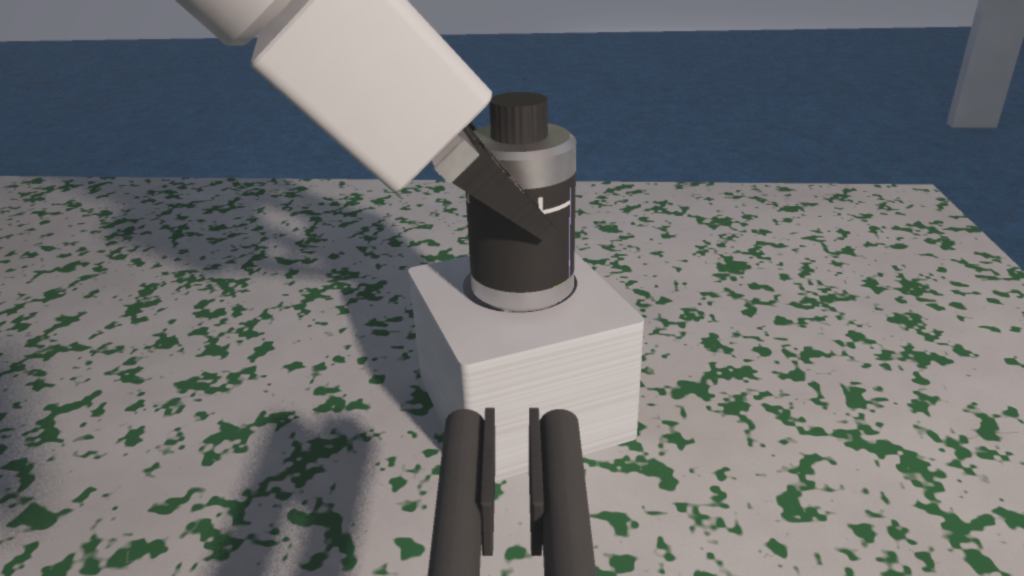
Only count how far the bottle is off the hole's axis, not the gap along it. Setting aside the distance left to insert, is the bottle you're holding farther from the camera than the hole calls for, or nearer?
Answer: Nearer
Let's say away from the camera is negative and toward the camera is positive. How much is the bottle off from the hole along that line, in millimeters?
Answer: +7 mm
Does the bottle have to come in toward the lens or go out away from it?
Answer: out
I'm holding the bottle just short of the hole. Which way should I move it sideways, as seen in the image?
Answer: Left.
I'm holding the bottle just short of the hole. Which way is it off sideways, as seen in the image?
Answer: Right.
